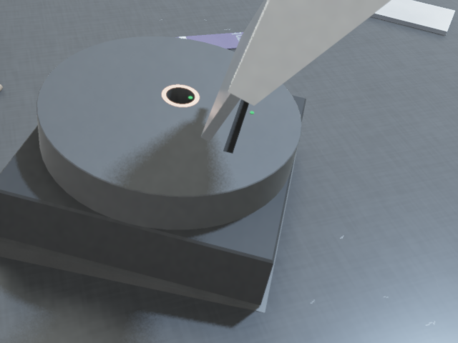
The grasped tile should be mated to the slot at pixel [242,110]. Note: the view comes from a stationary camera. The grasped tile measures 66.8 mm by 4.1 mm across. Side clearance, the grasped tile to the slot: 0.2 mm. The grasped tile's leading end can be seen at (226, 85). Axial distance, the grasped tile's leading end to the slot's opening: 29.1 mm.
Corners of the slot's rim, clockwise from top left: (249, 74), (258, 76), (232, 153), (223, 151)
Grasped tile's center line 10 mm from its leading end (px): (236, 70)
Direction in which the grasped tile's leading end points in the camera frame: [-0.41, 0.50, 0.76]
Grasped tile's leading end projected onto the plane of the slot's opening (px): (217, 137)
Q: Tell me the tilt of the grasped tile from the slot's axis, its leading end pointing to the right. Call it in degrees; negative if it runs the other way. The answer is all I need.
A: -18
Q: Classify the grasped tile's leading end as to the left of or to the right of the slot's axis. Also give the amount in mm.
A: 9.1 mm left
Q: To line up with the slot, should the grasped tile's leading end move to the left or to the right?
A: Right
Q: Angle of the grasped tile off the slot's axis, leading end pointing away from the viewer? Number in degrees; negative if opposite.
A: 12
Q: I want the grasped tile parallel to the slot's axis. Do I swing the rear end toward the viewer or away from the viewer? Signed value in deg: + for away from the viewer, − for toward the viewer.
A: 12
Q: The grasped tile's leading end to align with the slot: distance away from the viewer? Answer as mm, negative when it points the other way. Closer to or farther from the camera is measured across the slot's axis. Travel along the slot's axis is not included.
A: 24.1
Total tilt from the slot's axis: 21 deg
